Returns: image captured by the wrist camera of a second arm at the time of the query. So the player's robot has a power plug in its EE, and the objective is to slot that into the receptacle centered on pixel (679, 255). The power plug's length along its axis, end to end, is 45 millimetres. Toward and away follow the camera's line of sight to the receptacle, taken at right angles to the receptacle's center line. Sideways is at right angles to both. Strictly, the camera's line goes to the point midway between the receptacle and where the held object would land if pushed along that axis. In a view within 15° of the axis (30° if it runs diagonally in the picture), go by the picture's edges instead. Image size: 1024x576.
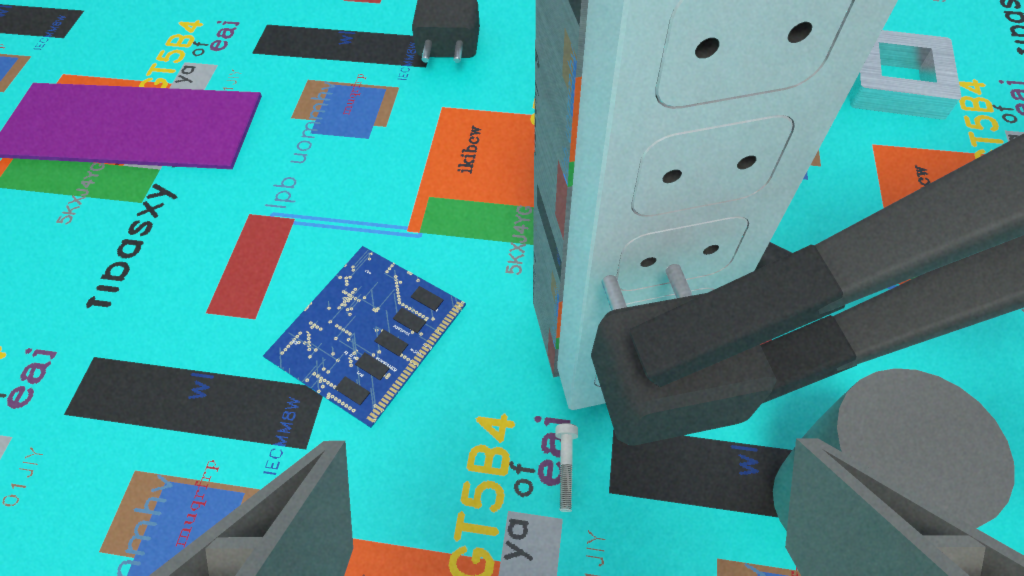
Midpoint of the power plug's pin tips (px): [640, 272]
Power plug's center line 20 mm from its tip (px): [664, 333]
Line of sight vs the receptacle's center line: 61 deg
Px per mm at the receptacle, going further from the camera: 1.7
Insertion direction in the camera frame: [-0.21, -0.83, 0.52]
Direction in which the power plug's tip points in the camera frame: [-0.21, -0.82, 0.53]
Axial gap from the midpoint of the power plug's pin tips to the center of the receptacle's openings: 4 mm
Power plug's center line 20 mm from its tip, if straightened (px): [663, 334]
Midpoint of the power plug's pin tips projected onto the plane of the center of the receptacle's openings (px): [636, 262]
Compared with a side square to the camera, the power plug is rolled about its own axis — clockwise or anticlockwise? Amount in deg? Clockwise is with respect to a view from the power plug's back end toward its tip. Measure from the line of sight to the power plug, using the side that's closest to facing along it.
21 deg clockwise
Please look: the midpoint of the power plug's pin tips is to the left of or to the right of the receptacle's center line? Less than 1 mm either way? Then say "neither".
Left
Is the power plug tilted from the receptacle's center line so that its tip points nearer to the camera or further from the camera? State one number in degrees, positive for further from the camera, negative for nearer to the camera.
1
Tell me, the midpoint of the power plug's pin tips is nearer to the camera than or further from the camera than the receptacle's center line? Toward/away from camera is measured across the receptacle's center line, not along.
Nearer
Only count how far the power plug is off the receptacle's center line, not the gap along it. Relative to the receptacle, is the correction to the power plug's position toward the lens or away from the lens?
Away from the lens
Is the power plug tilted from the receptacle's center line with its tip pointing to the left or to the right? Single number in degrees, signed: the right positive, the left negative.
0
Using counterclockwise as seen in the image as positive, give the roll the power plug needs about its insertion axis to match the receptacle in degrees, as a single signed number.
3
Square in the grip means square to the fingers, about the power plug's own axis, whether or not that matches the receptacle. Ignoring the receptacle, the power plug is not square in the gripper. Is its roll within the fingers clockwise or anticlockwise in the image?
Clockwise
